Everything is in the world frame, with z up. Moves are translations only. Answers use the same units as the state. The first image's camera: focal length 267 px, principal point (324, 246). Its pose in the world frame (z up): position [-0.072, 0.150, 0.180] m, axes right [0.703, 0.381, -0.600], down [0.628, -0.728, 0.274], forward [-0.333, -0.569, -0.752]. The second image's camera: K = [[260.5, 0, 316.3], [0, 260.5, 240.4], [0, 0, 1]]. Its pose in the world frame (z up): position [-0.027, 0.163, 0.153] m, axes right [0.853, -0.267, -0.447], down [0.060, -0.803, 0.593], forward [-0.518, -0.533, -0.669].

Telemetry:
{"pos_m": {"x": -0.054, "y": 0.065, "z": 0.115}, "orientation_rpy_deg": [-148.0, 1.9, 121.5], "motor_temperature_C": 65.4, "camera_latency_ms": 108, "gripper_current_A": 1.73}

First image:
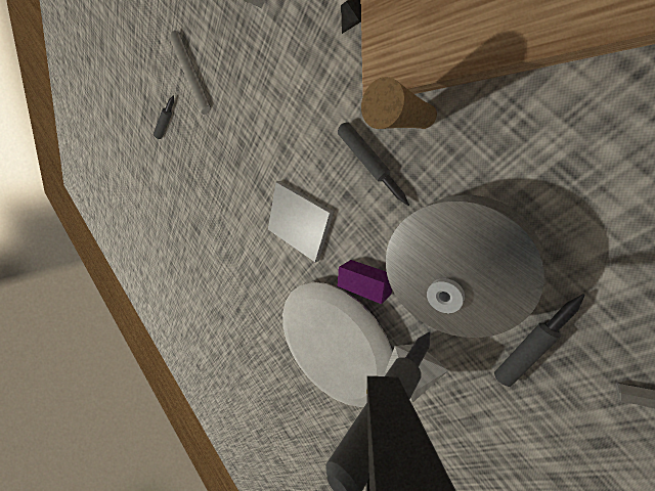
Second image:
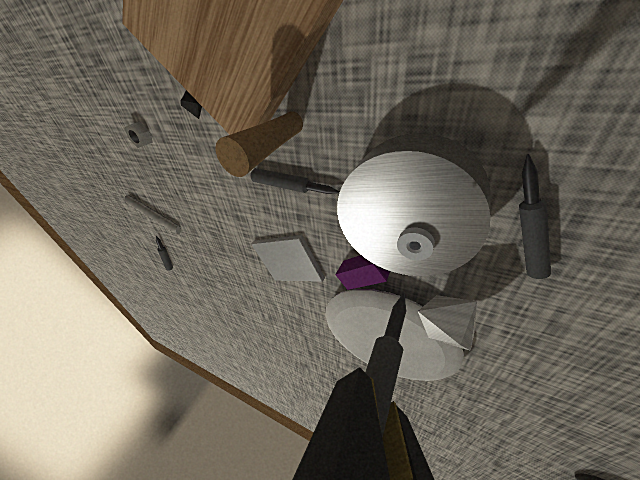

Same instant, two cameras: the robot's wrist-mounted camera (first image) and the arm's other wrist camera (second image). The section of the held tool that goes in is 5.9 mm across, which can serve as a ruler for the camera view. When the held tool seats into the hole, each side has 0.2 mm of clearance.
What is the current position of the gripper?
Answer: {"x": -0.054, "y": 0.065, "z": 0.115}
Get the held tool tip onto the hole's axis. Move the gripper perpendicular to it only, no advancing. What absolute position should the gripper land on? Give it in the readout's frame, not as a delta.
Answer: {"x": -0.056, "y": 0.064, "z": 0.115}
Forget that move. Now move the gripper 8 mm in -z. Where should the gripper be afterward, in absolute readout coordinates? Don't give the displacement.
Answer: {"x": -0.054, "y": 0.065, "z": 0.107}
